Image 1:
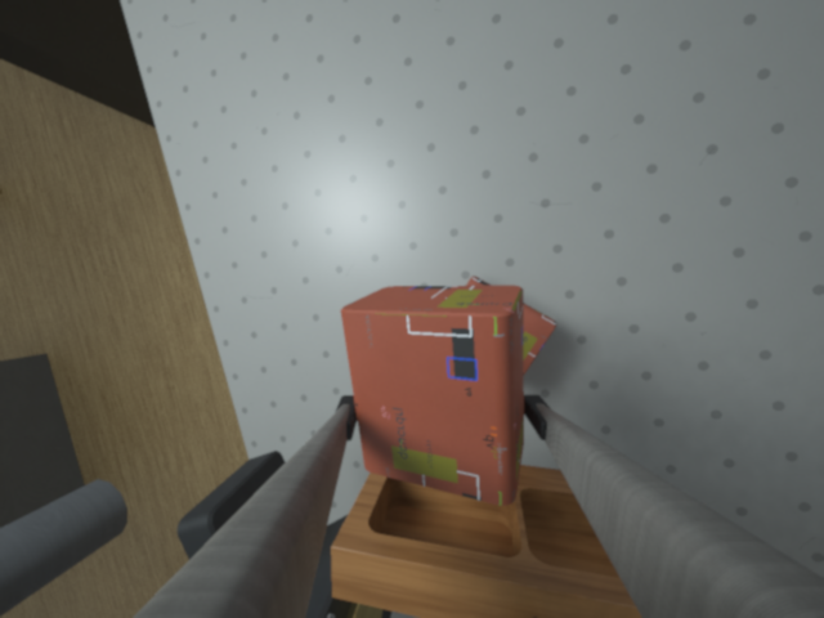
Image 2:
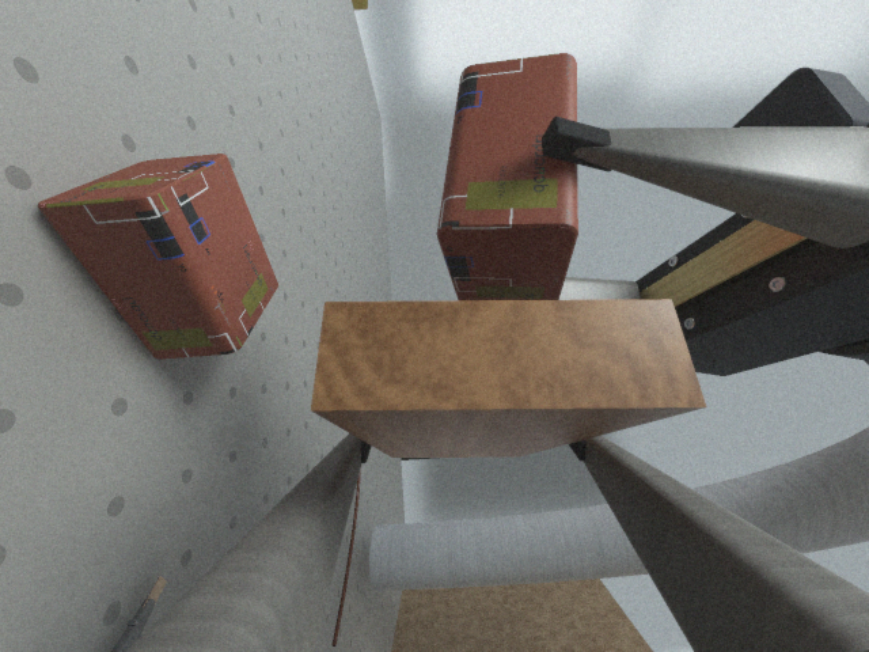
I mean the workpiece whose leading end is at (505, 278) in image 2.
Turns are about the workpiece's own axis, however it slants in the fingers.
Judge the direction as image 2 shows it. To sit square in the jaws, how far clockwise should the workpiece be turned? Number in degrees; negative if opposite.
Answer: 24

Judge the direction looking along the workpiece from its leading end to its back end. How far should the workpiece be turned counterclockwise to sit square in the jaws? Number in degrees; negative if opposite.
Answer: -24
